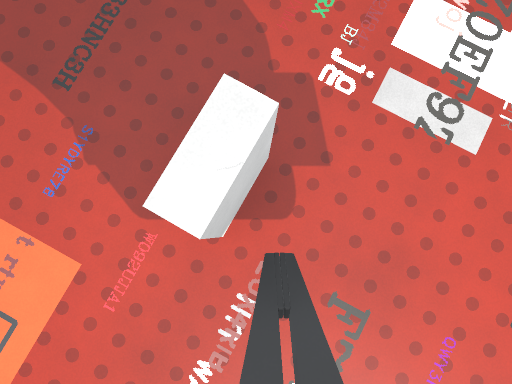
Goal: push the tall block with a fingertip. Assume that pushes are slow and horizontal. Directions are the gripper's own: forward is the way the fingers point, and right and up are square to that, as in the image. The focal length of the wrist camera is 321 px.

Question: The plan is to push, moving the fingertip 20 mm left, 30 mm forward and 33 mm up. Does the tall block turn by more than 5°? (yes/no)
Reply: yes
